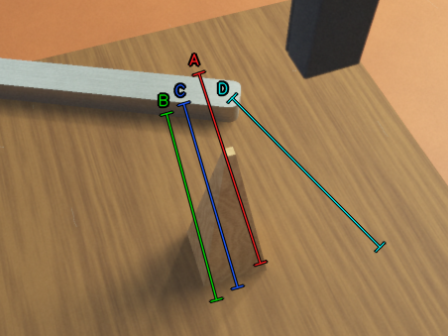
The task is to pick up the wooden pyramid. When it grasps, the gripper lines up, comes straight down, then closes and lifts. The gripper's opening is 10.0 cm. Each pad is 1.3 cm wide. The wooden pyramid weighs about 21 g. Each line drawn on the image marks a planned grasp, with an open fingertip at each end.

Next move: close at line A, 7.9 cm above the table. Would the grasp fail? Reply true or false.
false
